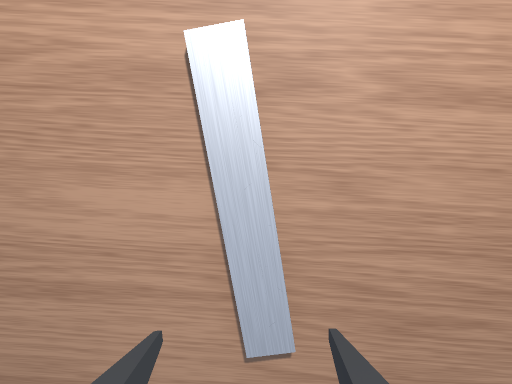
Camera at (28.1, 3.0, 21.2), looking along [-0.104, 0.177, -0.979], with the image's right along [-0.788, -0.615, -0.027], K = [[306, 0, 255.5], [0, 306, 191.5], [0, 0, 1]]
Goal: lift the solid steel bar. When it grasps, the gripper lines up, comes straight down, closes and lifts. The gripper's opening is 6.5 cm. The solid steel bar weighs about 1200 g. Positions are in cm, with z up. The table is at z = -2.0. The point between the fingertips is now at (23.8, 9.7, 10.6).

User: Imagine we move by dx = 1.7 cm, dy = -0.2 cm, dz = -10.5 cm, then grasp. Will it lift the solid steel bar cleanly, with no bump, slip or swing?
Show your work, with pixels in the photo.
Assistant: Open fingertips: (192, 225) and (282, 222)
Their height above the table: 2.1 cm
Way in: clear.
Between the pads: nothing. They close 0.6 cm short of it.
Answer: No.
